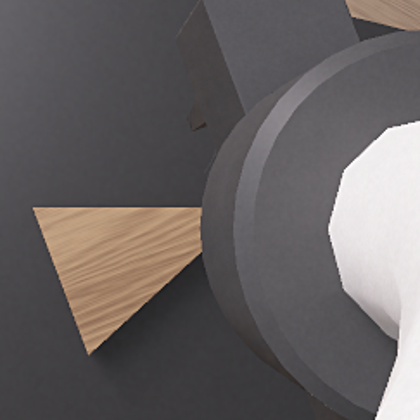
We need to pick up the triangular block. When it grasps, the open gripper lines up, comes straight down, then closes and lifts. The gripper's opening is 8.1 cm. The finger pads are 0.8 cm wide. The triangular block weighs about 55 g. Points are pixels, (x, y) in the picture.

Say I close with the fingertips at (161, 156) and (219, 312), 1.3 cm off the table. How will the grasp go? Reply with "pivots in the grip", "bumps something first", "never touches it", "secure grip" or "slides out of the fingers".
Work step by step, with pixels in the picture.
Way in: clear.
The fingers overlap it by 1.2 cm from their tips.
Width at the pads: 2.5 cm
Once gripped, the pads press on it about 20° from head-on.
Weight: about 55 g
Center of mass: (122, 255), 3.5 cm horizontally from the middle of where it's gripped
The pads can hold that.
Answer: secure grip
